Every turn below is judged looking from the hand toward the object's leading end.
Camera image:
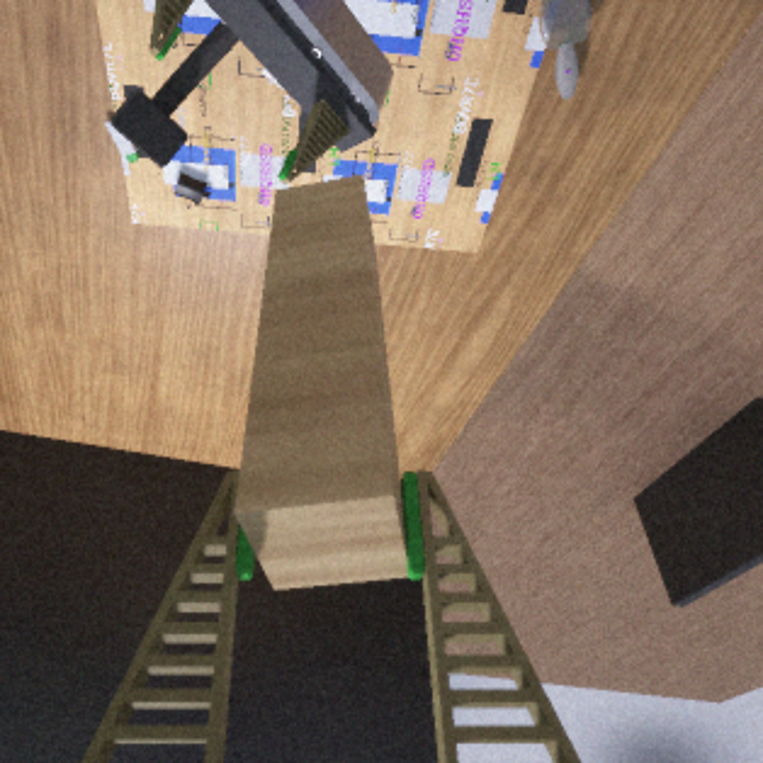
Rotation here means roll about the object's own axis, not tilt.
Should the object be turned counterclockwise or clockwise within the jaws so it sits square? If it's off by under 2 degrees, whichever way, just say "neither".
Clockwise
